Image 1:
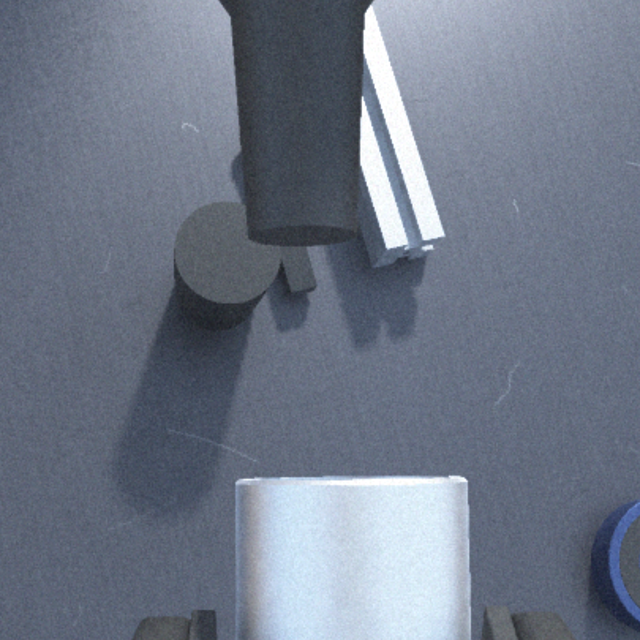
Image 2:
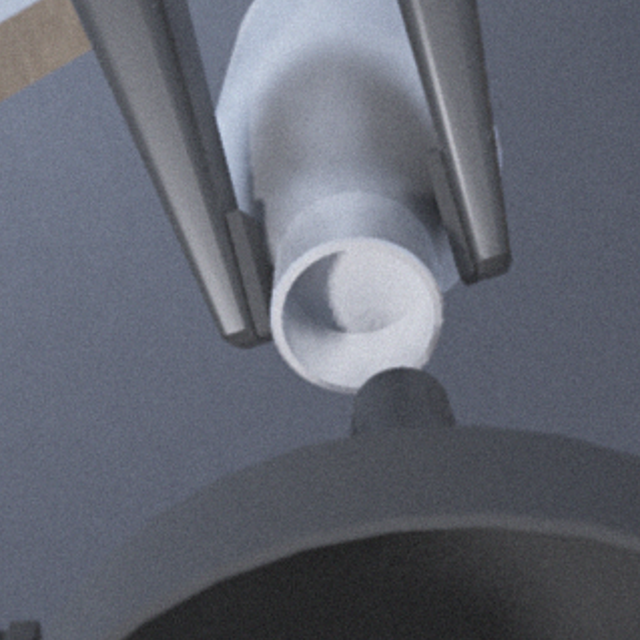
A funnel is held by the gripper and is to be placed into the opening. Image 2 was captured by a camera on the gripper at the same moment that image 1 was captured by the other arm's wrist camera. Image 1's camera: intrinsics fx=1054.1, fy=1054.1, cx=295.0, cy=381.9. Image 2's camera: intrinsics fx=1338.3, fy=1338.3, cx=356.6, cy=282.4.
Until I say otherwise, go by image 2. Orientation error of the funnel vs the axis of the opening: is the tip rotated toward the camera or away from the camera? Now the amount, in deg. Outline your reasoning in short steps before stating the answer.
If it were straight, the funnel would be seen about 29° from end-on
It's seen about 28° from end-on
Its tail end leans 29 - 28 = 1° toward the camera, so its tip points away from the camera
=> 1 deg away
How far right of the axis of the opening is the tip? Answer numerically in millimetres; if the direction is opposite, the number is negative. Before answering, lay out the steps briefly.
Tip at (401, 410), opening at (357, 319)
Gap along the axis ≈ 23.8 mm
Pushed straight in, it lands at (393, 318)
Its miss has a component of 35.4 px right
Scale that way ≈ 7.92 px/mm
Offset = 35.4 / 7.92 = 4.5 mm
=> 4.5
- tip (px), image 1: (302, 236)
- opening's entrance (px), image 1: (350, 478)
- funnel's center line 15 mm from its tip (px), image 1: (299, 87)
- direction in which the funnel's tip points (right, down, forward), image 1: [0.02, 1.00, -0.05]
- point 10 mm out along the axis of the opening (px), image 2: (358, 355)
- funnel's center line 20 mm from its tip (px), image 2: (410, 508)
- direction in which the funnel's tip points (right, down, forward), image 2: [-0.02, -0.38, 0.92]
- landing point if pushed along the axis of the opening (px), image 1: (305, 478)
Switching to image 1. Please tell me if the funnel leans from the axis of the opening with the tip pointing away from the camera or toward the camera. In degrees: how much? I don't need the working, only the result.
1 deg away
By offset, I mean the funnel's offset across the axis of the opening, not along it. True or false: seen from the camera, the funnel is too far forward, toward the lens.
False
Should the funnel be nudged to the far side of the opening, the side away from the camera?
No
